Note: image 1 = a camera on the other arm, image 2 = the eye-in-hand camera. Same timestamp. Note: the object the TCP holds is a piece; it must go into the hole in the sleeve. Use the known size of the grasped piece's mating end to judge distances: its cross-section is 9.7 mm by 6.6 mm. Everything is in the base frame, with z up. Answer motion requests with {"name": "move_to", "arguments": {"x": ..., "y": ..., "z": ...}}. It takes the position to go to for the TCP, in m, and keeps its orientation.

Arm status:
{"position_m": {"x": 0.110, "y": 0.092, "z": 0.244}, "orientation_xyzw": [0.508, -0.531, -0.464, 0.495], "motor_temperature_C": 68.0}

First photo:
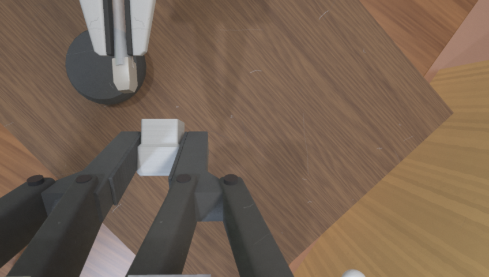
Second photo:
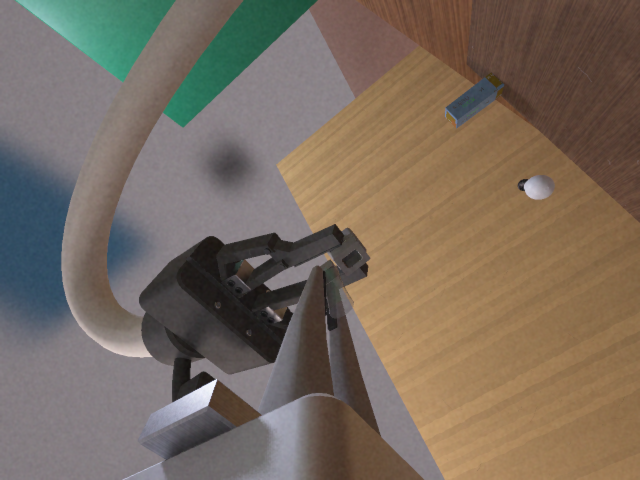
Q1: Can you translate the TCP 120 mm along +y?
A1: {"name": "move_to", "arguments": {"x": 0.110, "y": 0.212, "z": 0.244}}
